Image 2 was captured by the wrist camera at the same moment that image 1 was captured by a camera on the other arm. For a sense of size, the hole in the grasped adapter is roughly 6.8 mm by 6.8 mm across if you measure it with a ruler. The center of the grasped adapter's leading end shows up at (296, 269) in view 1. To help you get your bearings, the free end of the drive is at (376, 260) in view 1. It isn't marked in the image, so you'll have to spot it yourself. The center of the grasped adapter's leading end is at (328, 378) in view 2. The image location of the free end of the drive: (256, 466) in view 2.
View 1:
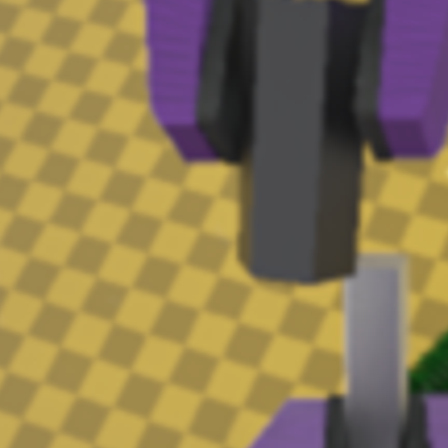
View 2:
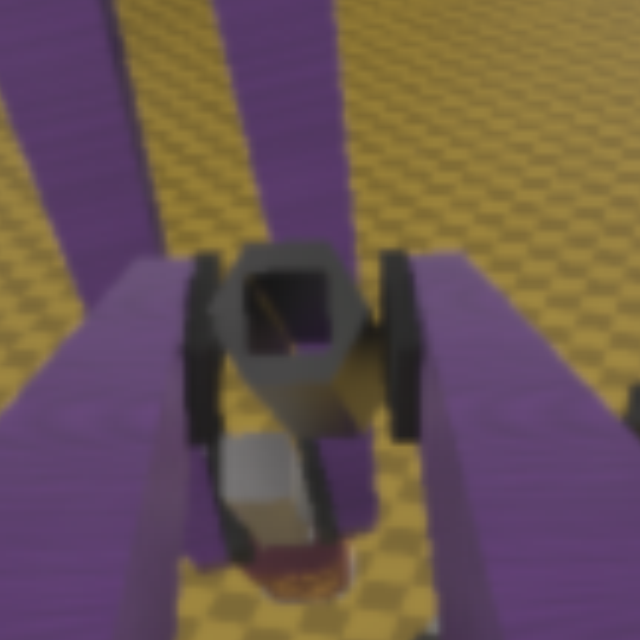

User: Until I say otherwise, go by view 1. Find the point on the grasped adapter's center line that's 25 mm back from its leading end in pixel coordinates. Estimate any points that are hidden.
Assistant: (308, 21)
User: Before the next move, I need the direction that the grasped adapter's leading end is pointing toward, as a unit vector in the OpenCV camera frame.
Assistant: [-0.08, 0.92, 0.38]
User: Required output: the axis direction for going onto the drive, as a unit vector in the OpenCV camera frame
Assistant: [0.00, 0.93, 0.38]
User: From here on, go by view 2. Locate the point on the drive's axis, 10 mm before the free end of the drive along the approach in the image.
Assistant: (246, 449)
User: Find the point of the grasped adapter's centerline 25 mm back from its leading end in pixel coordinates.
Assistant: (291, 318)
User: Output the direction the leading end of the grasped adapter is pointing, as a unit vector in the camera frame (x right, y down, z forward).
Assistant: [0.11, 0.22, 0.97]
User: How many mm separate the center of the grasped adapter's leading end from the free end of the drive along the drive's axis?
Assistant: 0.6 mm
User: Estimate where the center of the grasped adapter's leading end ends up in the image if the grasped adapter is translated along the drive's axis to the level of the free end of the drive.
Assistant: (329, 380)
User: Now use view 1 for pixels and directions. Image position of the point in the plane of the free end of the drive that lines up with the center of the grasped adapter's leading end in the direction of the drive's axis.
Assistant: (296, 275)
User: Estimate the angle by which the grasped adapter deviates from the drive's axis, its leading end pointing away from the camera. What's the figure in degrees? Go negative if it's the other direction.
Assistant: 0
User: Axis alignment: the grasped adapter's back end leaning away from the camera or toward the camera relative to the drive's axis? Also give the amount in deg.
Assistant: 0°
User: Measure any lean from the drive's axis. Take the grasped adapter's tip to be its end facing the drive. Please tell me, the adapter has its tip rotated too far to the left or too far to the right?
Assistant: Too far to the left.
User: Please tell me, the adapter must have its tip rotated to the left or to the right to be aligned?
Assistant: To the right.
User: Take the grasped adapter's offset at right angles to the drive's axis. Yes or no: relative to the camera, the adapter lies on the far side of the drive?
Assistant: No
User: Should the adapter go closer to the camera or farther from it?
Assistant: Farther
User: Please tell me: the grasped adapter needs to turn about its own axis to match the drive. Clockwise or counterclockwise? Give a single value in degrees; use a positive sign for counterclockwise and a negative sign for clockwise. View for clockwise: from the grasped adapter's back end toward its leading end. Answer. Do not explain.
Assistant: +2
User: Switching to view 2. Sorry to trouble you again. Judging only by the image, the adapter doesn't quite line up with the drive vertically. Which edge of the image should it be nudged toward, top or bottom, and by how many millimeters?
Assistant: Bottom, 8.2 mm
